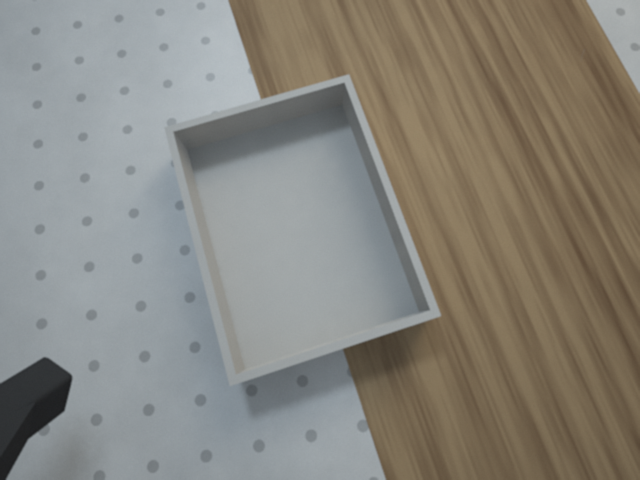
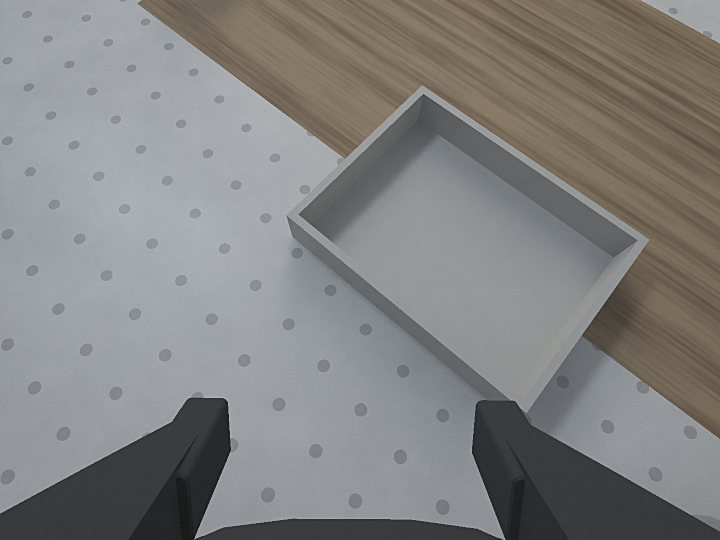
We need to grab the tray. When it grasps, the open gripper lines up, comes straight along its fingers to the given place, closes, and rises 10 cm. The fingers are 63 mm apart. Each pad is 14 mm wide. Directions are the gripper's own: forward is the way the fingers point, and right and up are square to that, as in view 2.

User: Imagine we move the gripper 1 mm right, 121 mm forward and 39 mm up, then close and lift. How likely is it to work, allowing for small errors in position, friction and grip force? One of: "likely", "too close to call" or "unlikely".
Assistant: too close to call

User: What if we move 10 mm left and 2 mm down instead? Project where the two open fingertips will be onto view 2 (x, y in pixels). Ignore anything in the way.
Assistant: [192, 430] and [435, 432]

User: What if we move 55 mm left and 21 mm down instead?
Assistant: [28, 492] and [264, 494]
